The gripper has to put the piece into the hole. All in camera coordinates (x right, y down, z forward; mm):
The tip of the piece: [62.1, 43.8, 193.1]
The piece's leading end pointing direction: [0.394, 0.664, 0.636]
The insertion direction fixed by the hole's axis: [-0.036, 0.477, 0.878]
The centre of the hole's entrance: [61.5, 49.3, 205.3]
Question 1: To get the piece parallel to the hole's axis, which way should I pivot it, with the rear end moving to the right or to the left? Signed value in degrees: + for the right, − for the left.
25
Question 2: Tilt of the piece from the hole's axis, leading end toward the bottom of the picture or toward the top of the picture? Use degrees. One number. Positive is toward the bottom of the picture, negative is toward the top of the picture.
16
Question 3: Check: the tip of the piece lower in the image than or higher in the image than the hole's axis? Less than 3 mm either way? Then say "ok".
ok
